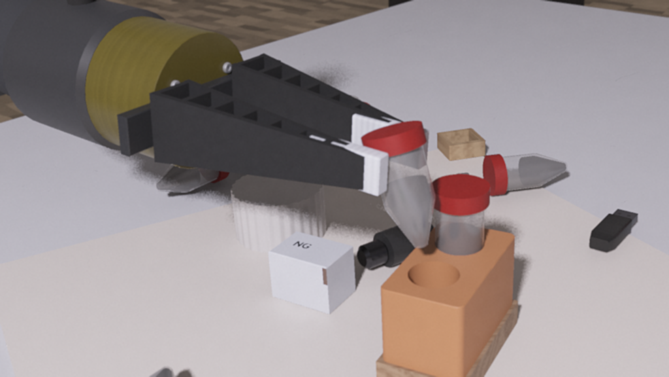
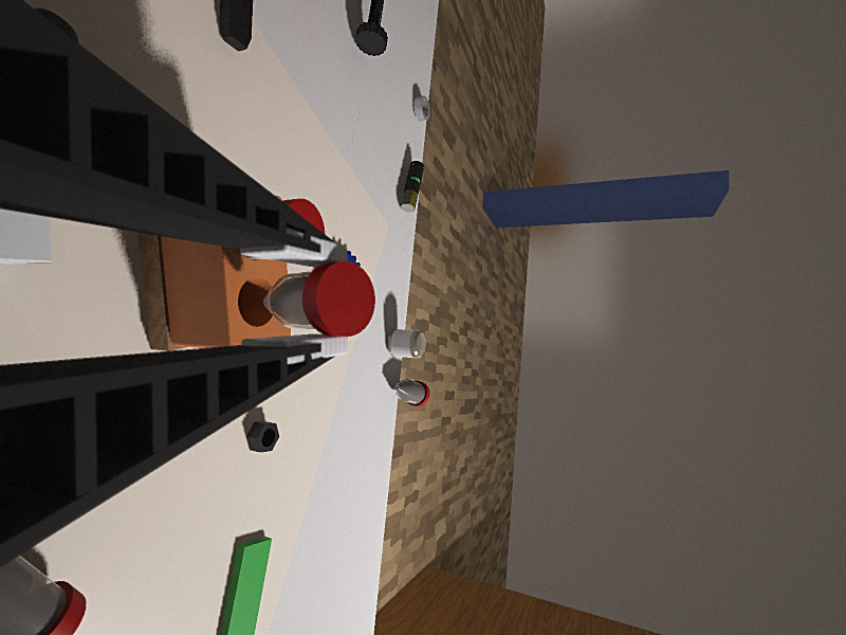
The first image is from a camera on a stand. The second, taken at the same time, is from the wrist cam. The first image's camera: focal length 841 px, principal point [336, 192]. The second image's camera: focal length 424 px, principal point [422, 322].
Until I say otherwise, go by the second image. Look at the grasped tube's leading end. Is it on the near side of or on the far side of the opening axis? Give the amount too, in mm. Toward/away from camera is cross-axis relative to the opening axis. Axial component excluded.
6 mm to the near side
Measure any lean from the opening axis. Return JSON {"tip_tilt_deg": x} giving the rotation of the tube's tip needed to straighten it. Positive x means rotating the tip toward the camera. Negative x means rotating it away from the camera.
{"tip_tilt_deg": 16}
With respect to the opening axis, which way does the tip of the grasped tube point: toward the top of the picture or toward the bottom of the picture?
down
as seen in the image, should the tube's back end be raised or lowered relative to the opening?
it should be lowered.
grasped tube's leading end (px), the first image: [421, 245]
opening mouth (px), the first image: [433, 274]
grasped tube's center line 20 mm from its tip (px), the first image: [409, 200]
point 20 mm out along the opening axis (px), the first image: [433, 231]
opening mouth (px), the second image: [257, 301]
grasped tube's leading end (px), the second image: [269, 302]
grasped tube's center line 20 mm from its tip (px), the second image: [297, 301]
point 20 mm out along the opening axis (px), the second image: [294, 302]
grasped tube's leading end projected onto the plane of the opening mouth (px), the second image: [247, 301]
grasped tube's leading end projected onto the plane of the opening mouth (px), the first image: [421, 270]
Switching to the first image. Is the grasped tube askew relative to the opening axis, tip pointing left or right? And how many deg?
13° right
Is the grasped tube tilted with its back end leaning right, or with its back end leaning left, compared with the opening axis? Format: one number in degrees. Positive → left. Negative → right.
13
